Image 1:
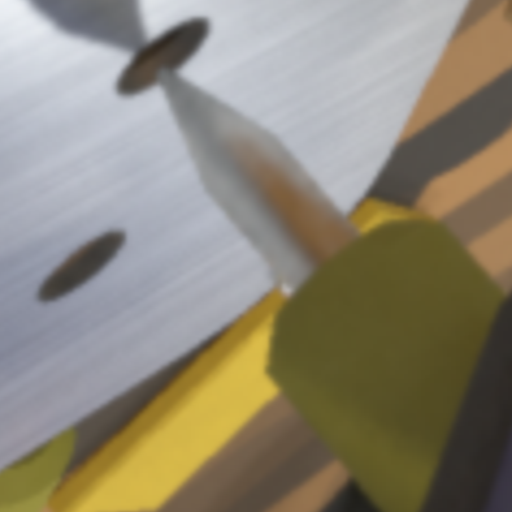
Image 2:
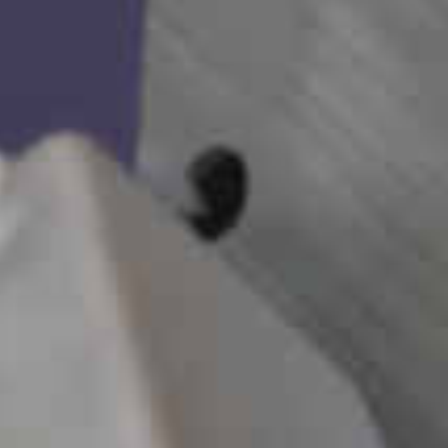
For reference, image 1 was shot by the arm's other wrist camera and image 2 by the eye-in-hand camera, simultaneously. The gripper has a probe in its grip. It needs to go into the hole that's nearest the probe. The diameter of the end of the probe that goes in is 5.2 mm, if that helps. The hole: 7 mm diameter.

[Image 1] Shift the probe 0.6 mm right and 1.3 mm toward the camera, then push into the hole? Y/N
No. That move goes the wrong way. Swing the probe's tail end 3 degrees toward the camera, pivoting on its tip. Move the probe 0.6 mm right and 1.3 mm away from the camera. Then push it straight in.
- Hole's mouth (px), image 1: (163, 57)
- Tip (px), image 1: (161, 70)
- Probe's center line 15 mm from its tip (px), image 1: (315, 249)
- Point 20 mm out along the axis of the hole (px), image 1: (367, 289)
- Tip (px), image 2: (205, 207)
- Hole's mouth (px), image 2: (212, 194)
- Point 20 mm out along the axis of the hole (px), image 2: (29, 109)
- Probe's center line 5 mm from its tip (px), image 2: (163, 183)
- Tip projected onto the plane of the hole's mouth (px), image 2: (215, 212)
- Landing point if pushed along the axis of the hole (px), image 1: (150, 58)
